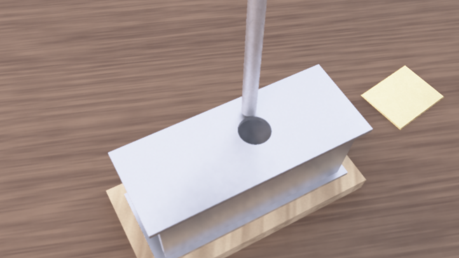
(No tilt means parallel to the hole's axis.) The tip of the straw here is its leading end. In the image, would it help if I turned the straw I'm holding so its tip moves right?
No
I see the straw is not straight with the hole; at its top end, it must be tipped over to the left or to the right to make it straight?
It must be tipped to the right.
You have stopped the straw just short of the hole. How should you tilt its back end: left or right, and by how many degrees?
Right, 2°
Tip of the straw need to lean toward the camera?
No
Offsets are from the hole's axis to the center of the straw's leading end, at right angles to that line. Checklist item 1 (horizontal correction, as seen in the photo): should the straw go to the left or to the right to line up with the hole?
Right
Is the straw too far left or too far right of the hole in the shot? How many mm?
Left, 2.9 mm
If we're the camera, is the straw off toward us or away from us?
away from us
